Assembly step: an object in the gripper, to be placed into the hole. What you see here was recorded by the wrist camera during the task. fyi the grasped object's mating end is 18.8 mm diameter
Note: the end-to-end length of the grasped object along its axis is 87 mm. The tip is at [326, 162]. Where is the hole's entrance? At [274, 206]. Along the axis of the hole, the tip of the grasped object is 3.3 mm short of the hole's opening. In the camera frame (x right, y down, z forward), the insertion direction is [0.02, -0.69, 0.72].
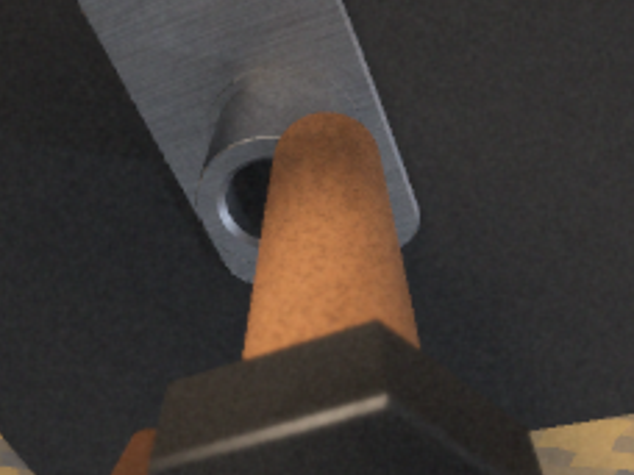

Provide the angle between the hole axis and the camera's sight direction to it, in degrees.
34°
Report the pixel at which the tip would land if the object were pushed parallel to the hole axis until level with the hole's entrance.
[327, 153]
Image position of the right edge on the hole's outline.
[324, 210]
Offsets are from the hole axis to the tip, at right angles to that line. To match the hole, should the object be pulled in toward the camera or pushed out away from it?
Pushed out
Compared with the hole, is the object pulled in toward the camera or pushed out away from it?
Pulled in
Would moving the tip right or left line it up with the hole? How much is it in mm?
left, 8.7 mm
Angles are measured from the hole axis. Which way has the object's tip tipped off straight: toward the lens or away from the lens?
Away from the lens, by 10°.
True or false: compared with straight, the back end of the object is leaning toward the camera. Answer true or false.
true
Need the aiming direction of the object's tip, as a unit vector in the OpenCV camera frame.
[-0.01, -0.55, 0.83]
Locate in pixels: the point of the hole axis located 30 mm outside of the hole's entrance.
[259, 313]
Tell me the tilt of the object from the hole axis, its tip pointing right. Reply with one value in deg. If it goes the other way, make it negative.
-1
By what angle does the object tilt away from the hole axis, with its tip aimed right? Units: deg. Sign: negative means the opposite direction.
-1
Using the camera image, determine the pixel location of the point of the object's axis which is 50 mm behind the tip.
[331, 315]
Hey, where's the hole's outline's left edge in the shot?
[224, 201]
